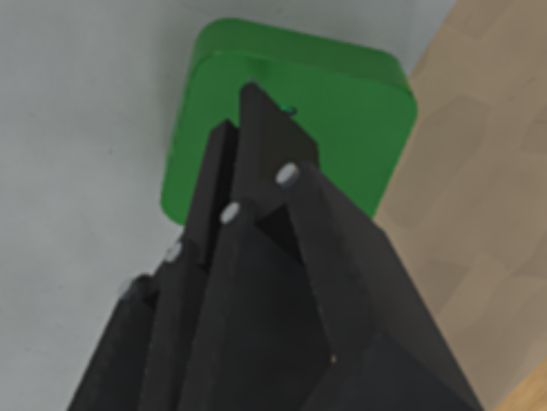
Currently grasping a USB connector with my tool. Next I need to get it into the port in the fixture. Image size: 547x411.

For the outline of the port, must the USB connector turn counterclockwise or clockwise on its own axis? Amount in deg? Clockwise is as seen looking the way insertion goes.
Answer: Counterclockwise, 33°
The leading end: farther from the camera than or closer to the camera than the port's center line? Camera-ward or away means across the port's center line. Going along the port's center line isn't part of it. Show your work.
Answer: Leading end at (257, 84), port at (283, 109)
Gap along the axis ≈ 1.7 mm
Pushed straight in, it lands at (257, 81)
Its miss has a component of 30.3 px closer to the camera
Scale that way ≈ 2.71 px/mm
Offset = 30.3 / 2.71 = 11.2 mm
Final answer: Closer
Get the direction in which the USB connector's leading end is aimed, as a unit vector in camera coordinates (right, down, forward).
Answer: [-0.06, -0.47, 0.88]
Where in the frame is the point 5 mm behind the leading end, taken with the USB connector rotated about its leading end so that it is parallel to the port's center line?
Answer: (257, 93)
